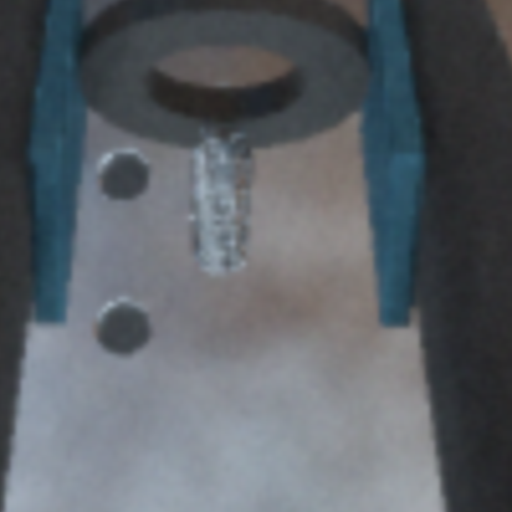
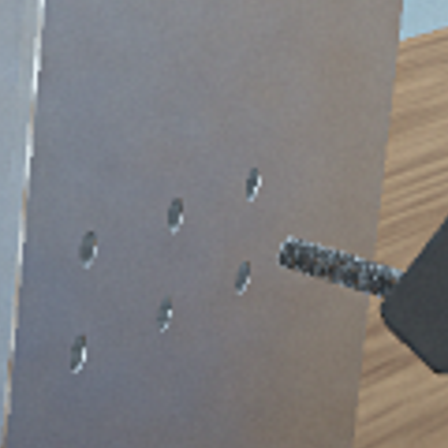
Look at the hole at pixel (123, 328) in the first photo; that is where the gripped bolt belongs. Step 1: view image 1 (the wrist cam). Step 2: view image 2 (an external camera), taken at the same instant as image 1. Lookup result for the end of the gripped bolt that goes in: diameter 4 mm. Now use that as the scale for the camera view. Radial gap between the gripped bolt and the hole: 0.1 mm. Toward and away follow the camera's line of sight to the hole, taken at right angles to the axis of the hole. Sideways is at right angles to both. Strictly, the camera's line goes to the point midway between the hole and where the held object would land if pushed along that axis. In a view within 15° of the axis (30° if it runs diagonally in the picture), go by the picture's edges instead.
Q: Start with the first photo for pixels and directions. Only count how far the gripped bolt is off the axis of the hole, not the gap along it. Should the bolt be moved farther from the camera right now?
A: Yes
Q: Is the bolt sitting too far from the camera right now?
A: No
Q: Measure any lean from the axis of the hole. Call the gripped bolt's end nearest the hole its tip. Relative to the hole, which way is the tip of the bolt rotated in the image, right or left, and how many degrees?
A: Left, 7 degrees
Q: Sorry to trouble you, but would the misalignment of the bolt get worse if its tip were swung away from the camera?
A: No
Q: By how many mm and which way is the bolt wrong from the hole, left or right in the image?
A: 8.8 mm right
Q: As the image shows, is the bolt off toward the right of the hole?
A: Yes
